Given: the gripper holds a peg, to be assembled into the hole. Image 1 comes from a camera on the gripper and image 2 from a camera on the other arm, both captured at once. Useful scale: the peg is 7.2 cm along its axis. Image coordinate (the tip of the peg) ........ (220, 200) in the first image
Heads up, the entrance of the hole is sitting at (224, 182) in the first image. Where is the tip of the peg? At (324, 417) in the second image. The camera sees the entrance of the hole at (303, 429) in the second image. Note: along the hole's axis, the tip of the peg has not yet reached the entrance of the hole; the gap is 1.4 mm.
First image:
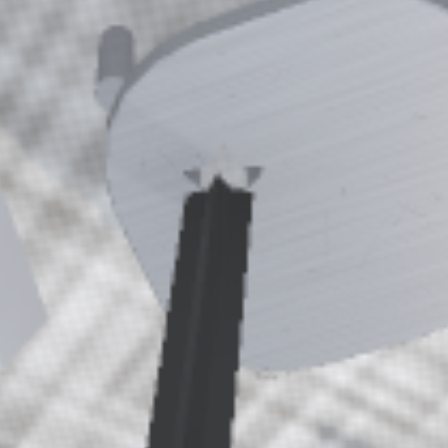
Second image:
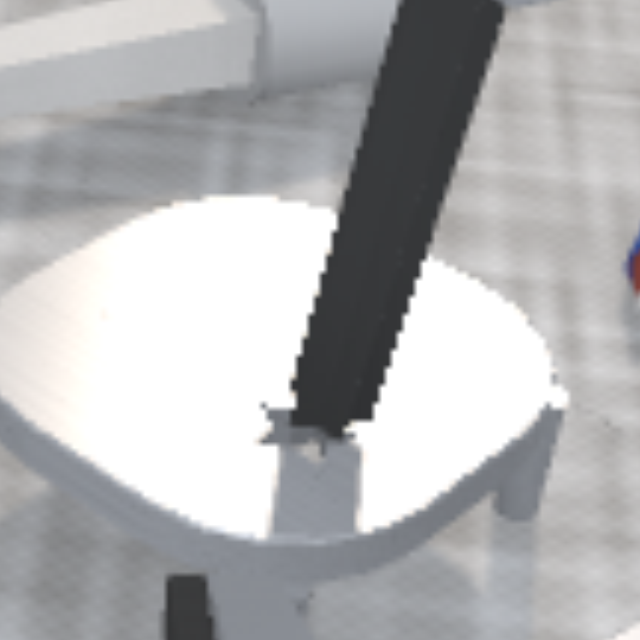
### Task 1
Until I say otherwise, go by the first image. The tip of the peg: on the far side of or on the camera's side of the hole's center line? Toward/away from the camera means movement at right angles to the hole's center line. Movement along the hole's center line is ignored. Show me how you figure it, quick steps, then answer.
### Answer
The first image: leading end at (220, 200), hole at (224, 182)
The second image: leading end at (324, 417), hole at (303, 429)
Let g be the gap along the axis, d the offset away from the first image's camera, and s the offset to the right in the first image
s ≈ -0.6 mm
In the first image it looks 2.3 mm out along the axis: 0.51 g + 0.86 d = 2.3
In the second image it looks 1.5 mm out along the axis: 0.8 g + 0.4 d + 0.46 s = 1.5
Solving: g = 1.3 mm, d = 1.9 mm
Answer: Far side
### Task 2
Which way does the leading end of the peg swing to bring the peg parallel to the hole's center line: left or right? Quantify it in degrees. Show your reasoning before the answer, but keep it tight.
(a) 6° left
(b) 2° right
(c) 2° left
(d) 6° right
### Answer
Leading end at (220, 200)
30 mm back along its center line: (203, 347)
If it were straight, that would be at (228, 338)
The difference has a component of 26.3 px left
At about 8.66 px/mm, that's 26.3 / 8.66 = 3.0 mm
Its tail end leans asin(3.0 / 30) = 6° that way, so its leading end points right
Answer: a
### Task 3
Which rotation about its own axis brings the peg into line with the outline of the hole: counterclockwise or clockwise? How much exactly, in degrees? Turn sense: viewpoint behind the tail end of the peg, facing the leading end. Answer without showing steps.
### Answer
Clockwise, 3°
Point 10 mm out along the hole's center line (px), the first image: (227, 223)
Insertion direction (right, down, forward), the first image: [-0.03, -0.65, 0.76]
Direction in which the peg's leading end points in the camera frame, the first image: [0.07, -0.68, 0.73]
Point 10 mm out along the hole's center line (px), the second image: (317, 348)
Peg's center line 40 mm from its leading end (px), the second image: (428, 76)
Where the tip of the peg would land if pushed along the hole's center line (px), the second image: (322, 427)
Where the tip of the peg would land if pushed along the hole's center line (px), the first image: (220, 194)
